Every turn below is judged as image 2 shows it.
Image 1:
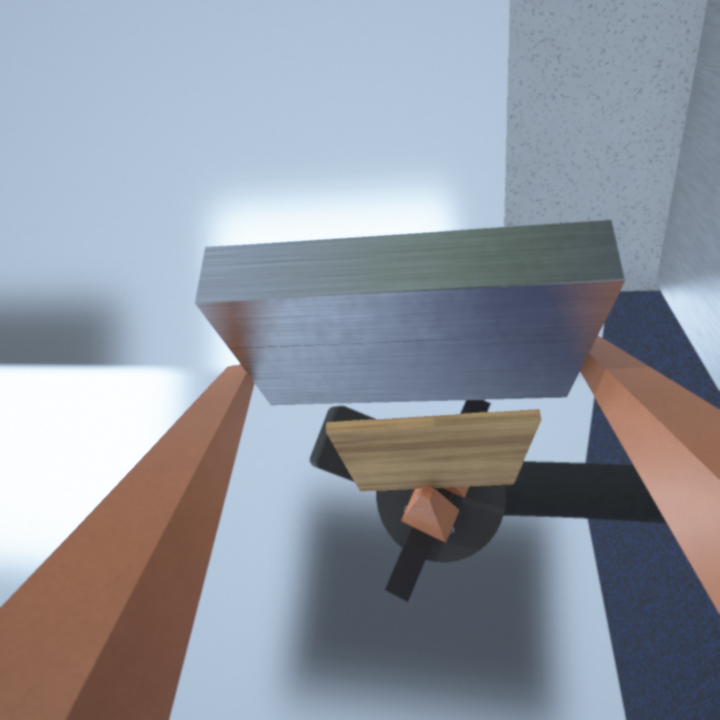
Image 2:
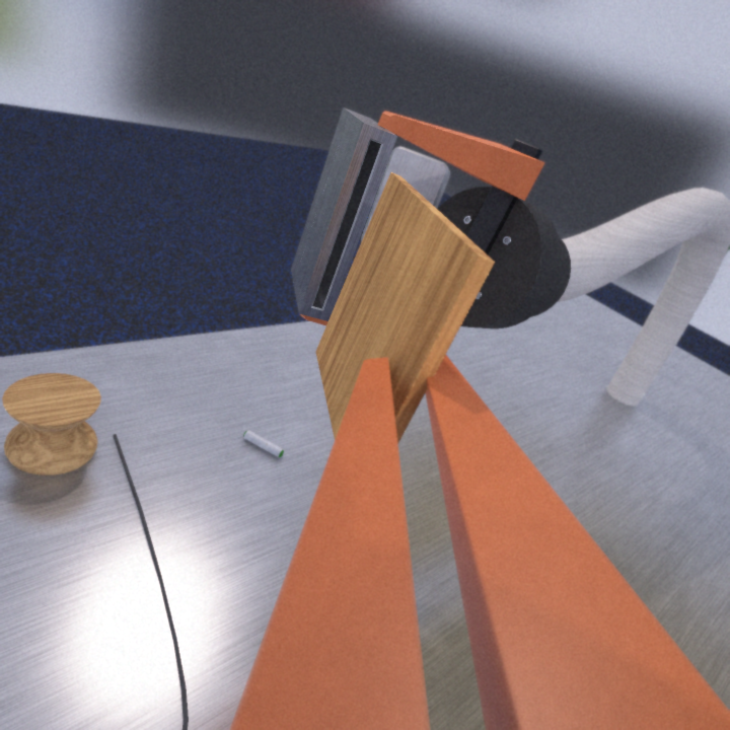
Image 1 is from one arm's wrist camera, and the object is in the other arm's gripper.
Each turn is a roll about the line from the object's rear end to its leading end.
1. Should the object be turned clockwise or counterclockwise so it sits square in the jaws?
counterclockwise
